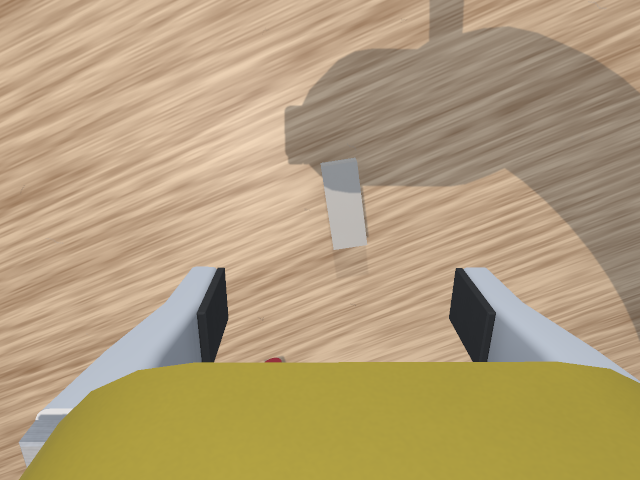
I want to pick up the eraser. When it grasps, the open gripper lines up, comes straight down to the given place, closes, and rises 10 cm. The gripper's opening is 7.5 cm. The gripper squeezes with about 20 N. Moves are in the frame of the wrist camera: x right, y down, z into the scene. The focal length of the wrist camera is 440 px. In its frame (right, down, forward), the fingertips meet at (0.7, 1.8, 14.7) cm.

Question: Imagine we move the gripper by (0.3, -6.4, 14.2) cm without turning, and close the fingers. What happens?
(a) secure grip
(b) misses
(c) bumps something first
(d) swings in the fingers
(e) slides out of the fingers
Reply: a
